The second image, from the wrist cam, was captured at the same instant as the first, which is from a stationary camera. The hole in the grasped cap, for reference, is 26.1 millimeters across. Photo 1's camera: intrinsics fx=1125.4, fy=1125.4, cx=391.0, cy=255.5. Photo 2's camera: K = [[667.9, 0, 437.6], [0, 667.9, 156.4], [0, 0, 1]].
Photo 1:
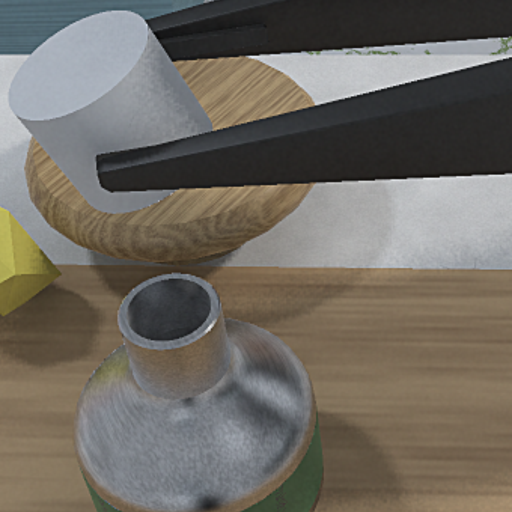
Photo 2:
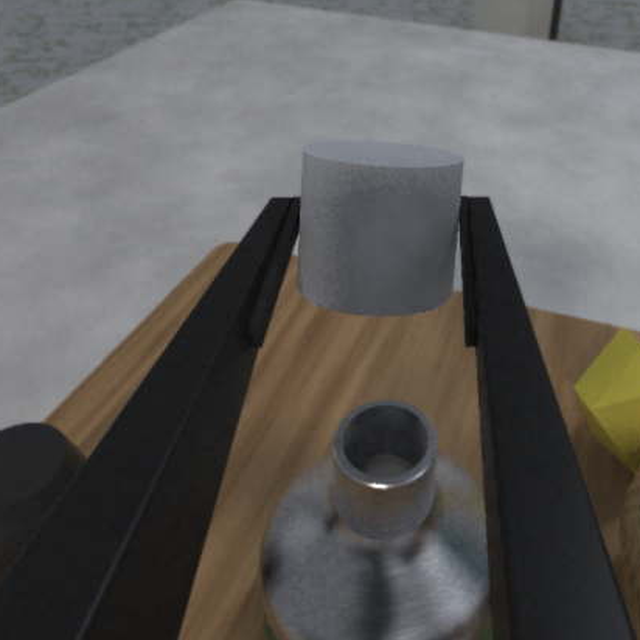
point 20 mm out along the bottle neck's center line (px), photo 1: [154, 250]
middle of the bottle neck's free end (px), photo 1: [169, 309]
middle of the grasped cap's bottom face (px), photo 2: [375, 286]
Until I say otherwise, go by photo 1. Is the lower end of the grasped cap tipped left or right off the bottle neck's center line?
right
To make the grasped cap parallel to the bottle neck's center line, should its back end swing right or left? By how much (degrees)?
right, 19°
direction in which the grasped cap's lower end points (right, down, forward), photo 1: [0.36, 0.62, 0.70]
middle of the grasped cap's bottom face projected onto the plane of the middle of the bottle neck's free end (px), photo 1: [184, 314]
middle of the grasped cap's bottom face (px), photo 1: [148, 158]
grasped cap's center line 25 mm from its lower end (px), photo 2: [383, 162]
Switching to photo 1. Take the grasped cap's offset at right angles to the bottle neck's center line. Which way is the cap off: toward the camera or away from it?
Toward the camera, 2.9 mm.
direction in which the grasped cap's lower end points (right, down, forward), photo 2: [-0.08, 0.99, 0.15]
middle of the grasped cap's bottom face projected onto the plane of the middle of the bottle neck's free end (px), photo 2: [373, 452]
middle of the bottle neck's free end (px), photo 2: [385, 439]
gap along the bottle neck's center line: 48.7 mm
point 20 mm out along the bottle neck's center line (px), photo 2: [387, 378]
